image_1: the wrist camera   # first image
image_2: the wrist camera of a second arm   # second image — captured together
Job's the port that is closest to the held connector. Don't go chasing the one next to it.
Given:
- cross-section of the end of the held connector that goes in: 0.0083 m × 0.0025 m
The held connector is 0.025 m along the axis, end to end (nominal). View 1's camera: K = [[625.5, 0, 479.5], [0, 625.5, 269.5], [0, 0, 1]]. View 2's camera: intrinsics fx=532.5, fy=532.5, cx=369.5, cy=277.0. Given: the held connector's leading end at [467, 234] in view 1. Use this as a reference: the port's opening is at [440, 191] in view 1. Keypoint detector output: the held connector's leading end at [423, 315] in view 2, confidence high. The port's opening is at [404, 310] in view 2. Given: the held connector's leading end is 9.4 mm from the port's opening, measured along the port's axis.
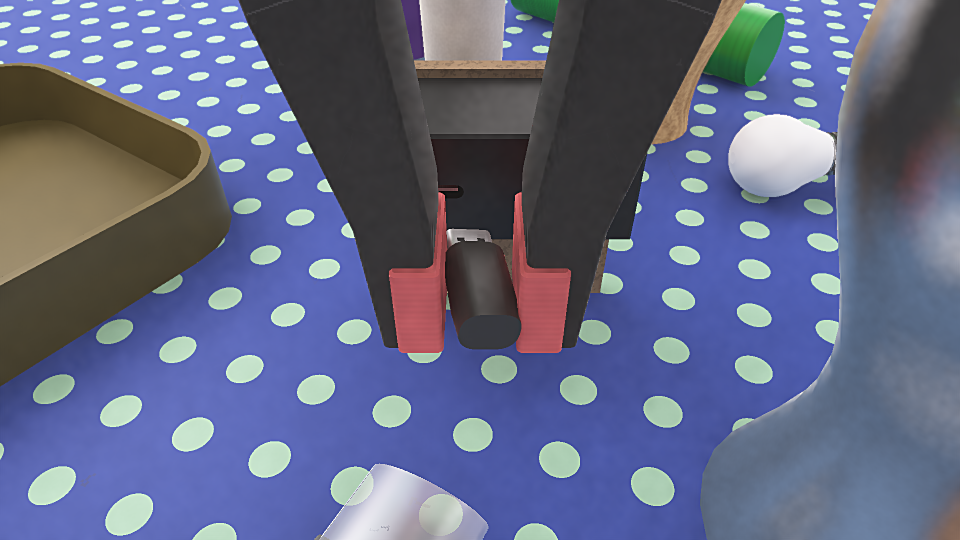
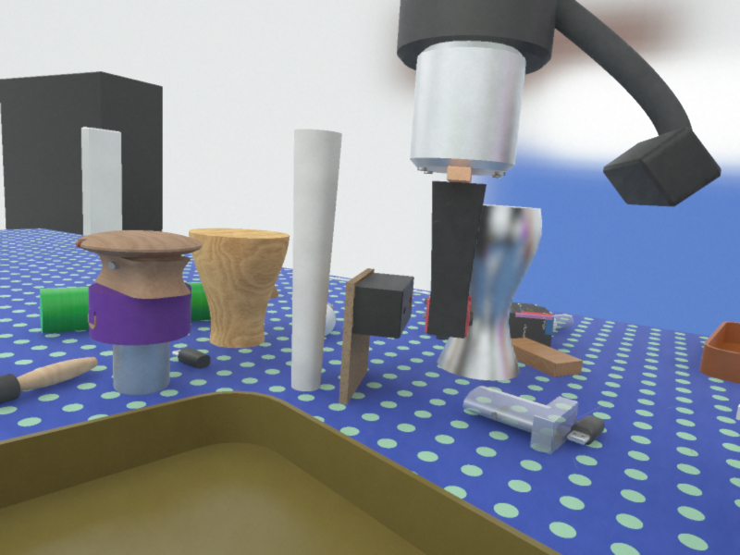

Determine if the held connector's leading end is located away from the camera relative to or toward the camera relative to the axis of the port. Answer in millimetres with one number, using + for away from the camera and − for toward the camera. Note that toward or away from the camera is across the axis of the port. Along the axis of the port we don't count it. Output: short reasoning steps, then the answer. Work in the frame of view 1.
View 1: leading end at [467, 234], port at [440, 191]
View 2: leading end at [423, 315], port at [404, 310]
Let g be the gap along the axis, d the offset away from view 1's camera, and s the offset to the right in view 1
s ≈ 5.4 mm
In view 1 it looks 7.1 mm out along the axis: 0.56 g + 0.83 d - 0.03 s = 7.1
In view 2 it looks 10.0 mm out along the axis: 0.99 g + 0.02 d + 0.11 s = 10.0
Solving: g = 9.5 mm, d = 2.4 mm
=> 2.4
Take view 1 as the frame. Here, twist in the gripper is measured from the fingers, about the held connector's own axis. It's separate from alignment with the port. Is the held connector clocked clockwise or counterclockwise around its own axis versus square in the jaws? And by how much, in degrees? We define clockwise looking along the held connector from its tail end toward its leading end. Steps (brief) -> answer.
Across its leading end, its midline runs from [445, 233] to [489, 234]
Square in the fingers, that would run from [445, 236] to [489, 231]
So it's rolled about 9° clockwise
=> 9 deg clockwise
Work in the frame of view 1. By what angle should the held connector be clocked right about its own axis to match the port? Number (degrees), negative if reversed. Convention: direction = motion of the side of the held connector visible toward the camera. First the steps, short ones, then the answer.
Across its leading end, its midline runs from [445, 233] to [489, 234]
Matched to the port, that would run from [445, 236] to [489, 231]
So it's rolled about 9° right
=> -9
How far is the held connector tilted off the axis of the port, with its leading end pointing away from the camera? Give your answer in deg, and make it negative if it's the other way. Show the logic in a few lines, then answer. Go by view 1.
If it were straight, the held connector would be seen about 38° from end-on
It's seen about 38° from end-on
Its tail end leans 38 - 38 = 0°
=> 0
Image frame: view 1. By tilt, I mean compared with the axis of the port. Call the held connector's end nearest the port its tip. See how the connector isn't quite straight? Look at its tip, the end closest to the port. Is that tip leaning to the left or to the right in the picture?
Left
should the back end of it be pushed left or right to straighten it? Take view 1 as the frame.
left
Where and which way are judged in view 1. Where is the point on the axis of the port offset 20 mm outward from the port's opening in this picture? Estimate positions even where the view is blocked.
[434, 259]
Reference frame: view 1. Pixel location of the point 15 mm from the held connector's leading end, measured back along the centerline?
[480, 289]
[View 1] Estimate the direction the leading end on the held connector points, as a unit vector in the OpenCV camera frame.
[-0.15, -0.65, 0.75]
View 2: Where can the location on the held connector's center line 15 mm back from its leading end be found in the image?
[452, 317]
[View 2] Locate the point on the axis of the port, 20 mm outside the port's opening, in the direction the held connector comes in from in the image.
[443, 314]
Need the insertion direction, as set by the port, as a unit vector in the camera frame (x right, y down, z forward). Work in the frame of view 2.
[-0.98, -0.09, 0.18]
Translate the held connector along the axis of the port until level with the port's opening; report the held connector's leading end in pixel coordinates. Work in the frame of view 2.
[405, 313]
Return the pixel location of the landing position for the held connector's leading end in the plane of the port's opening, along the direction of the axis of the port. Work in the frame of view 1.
[468, 203]
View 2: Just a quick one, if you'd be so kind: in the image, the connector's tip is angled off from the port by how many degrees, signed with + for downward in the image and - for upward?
+2°
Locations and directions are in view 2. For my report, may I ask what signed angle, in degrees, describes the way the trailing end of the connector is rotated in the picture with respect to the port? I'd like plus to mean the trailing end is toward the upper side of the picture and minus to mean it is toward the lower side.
+2°
